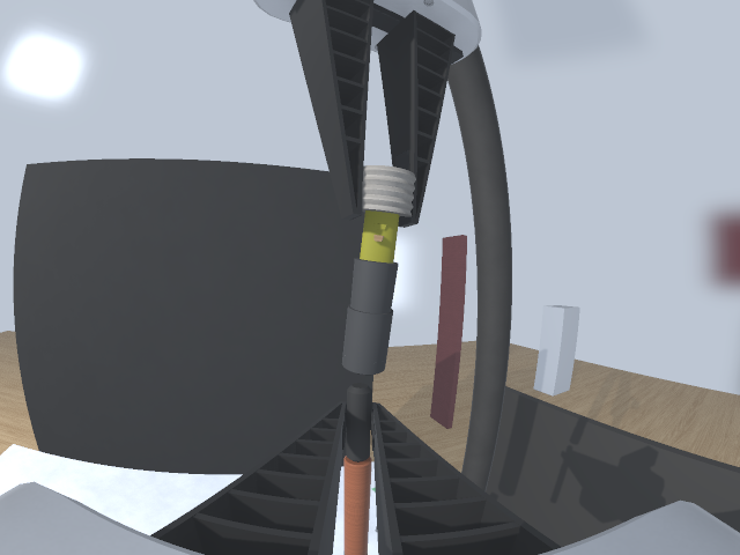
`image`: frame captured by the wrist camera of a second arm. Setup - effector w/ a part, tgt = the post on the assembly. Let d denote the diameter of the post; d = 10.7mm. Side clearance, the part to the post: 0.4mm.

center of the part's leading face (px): (363, 365)
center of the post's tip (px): (359, 385)
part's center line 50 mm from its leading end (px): (379, 240)
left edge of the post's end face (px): (351, 385)
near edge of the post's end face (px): (359, 388)
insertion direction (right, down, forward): [-0.03, 1.00, 0.01]
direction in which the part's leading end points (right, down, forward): [-0.12, 0.98, 0.14]
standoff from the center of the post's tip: 10 mm
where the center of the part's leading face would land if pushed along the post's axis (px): (362, 389)
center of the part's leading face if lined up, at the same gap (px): (360, 362)
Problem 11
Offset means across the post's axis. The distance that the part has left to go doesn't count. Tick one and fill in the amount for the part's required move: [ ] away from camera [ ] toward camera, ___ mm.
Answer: Away from camera, 5 mm
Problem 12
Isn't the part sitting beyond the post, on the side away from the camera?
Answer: No
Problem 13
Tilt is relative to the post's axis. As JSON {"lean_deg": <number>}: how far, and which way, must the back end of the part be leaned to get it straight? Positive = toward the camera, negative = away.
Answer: {"lean_deg": -8}
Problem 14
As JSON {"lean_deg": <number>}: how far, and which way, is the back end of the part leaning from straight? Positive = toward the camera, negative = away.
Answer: {"lean_deg": 8}
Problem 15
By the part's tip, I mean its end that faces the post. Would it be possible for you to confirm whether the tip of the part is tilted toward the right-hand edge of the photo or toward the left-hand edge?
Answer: It is tilted toward the left-hand edge.
